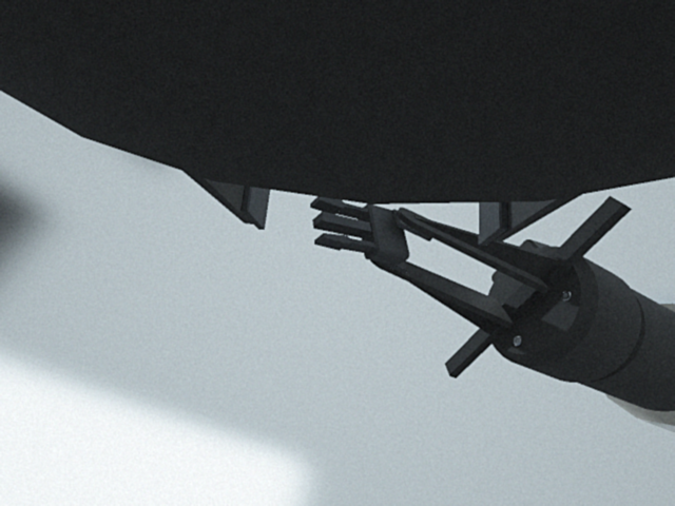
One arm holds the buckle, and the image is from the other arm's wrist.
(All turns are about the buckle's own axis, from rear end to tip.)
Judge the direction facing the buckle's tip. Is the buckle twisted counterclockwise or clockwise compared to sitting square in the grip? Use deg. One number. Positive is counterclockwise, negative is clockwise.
-27

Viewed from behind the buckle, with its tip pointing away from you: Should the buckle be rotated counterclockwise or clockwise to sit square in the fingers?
Clockwise

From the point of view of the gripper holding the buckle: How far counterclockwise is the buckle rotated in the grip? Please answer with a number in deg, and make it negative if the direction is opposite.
27

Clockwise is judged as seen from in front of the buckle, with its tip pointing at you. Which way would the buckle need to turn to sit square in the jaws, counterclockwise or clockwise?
Counterclockwise
